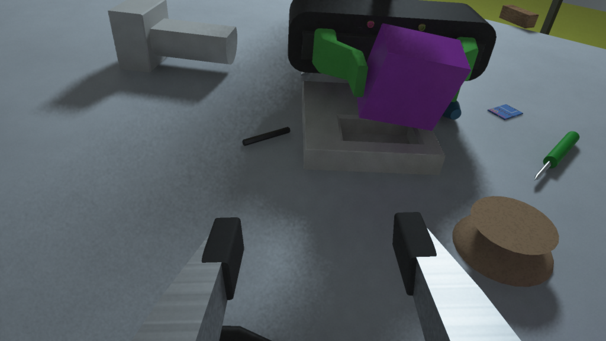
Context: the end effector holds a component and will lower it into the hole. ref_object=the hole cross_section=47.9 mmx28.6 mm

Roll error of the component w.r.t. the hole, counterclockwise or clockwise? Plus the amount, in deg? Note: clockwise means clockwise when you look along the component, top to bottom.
0 deg
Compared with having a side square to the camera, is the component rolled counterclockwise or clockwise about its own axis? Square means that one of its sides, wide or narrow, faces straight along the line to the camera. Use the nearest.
counterclockwise
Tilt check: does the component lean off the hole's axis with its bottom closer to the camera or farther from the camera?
farther
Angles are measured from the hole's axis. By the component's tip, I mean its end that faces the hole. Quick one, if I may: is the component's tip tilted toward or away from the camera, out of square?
Away
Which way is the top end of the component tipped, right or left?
It's tipped right.
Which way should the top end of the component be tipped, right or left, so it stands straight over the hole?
It should be tipped left.
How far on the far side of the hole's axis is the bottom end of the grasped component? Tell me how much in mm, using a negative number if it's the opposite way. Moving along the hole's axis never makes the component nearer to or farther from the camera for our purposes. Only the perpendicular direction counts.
1.8
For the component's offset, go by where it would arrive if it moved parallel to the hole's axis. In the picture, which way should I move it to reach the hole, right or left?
left
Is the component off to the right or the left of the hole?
It's off to the right.
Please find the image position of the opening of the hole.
(378, 128)
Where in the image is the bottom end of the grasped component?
(393, 109)
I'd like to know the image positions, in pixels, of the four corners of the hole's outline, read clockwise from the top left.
(339, 115), (410, 119), (420, 142), (343, 139)
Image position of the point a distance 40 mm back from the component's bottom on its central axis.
(420, 56)
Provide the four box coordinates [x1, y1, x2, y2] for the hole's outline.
[339, 115, 420, 142]
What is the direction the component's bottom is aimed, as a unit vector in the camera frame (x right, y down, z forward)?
[-0.22, 0.61, 0.76]
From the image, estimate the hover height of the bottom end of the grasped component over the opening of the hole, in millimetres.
14.3 mm
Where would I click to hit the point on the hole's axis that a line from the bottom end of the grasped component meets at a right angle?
(382, 108)
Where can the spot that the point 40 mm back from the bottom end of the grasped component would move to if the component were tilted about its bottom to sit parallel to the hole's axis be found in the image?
(406, 46)
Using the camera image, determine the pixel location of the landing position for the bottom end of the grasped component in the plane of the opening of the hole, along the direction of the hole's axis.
(388, 129)
